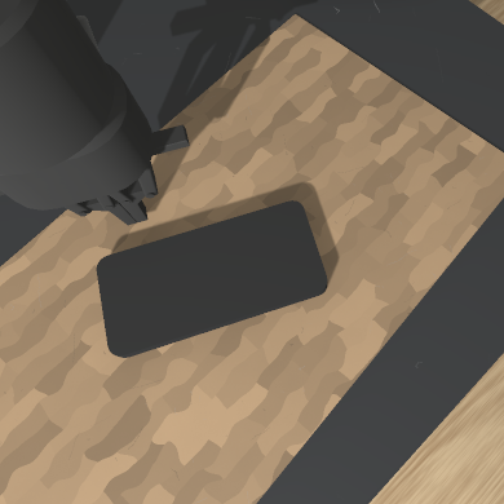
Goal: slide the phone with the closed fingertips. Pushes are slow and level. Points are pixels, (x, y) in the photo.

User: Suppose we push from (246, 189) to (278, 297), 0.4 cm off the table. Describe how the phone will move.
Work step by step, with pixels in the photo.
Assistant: In the photo, it goes mostly down.
The center of mass is at (212, 275).
The push's line passes right of the center of mass.
Pushing down, right of the center of mass, turns it clockwise.
Answer: It slides, and turns clockwise by about 40° (seen from above).
